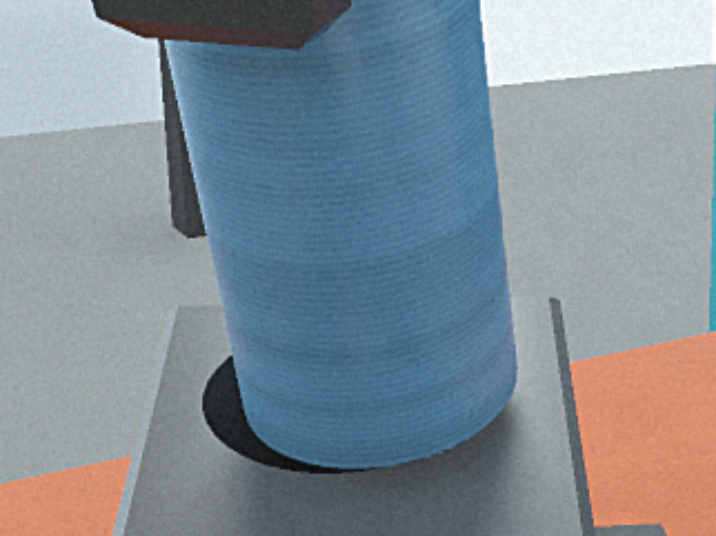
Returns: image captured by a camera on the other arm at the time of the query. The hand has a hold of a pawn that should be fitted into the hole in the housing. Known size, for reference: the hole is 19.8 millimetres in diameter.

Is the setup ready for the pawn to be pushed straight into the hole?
Not yet. Tilt the pawn's back end 5° to the right, pivoting on its leading end. Shift the pawn 2.9 mm to the left and 1.3 mm away from the viewer. Then slide it straight in.
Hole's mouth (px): [342, 390]
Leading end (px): [382, 387]
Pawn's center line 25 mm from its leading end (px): [333, 71]
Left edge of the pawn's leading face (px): [252, 405]
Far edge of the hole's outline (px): [340, 319]
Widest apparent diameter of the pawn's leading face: 261 px
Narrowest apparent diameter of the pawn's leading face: 148 px
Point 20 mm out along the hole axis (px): [328, 142]
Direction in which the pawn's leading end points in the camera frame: [0.04, 0.85, 0.53]
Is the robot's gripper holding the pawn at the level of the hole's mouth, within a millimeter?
Yes
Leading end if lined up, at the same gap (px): [341, 379]
